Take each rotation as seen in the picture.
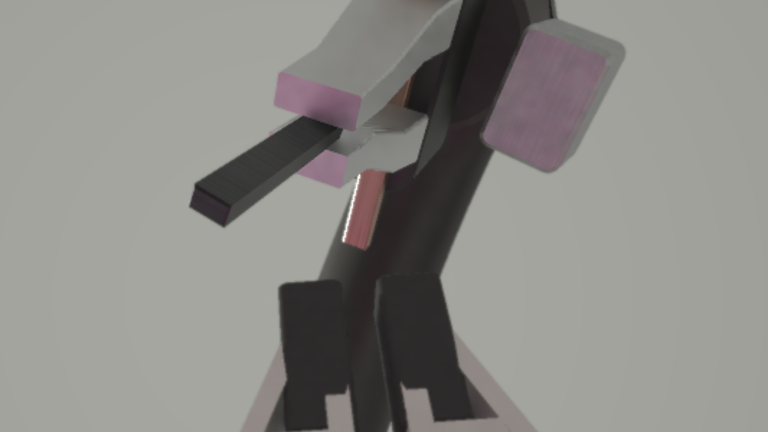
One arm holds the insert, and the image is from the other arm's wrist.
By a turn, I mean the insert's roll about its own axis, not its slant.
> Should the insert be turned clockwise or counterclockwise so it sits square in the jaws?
Counterclockwise
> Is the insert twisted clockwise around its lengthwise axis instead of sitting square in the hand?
Yes
